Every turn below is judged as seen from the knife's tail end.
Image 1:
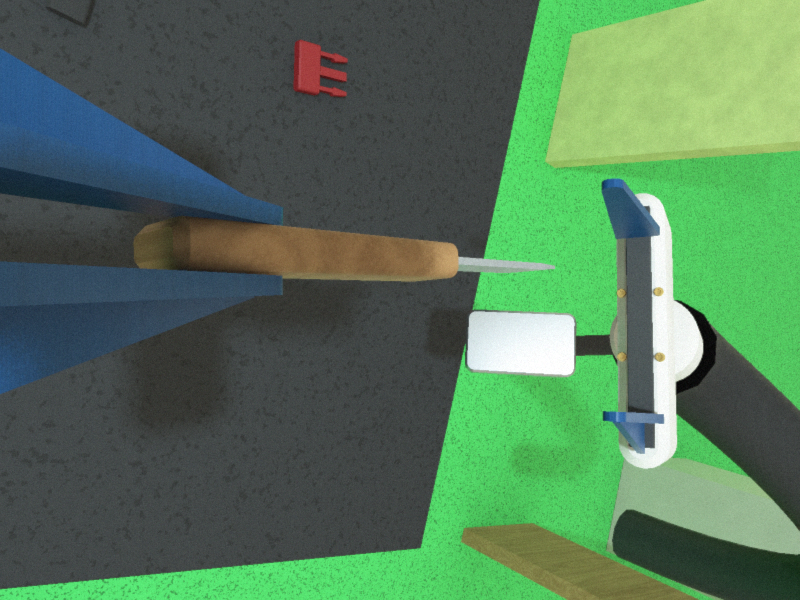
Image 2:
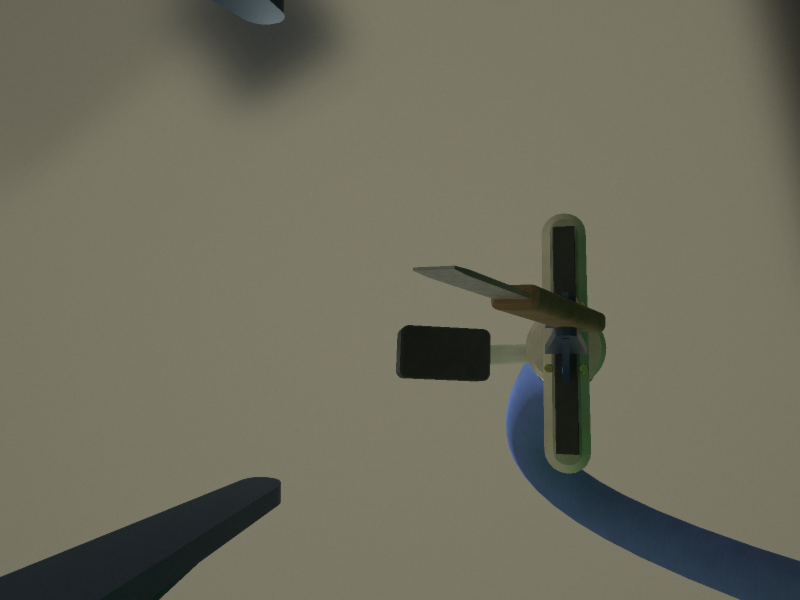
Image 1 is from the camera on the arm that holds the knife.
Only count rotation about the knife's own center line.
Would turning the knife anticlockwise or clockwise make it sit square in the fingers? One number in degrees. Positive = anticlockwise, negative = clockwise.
-4
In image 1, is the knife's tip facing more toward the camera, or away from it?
Away
